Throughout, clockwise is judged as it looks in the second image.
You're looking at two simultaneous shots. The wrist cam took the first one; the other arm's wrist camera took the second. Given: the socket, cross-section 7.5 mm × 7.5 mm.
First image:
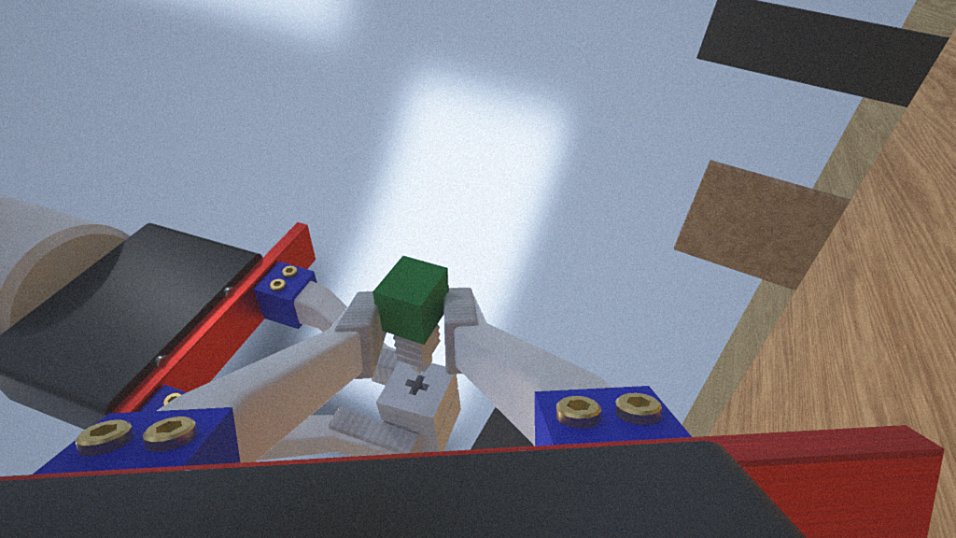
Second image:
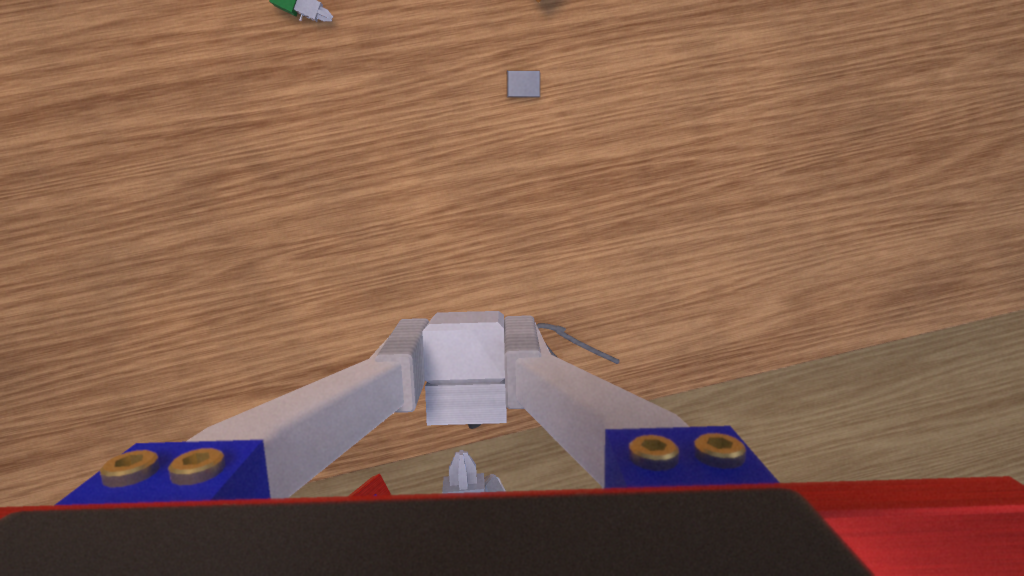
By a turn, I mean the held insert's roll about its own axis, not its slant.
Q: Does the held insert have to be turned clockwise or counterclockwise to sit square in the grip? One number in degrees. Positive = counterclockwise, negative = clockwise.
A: -26
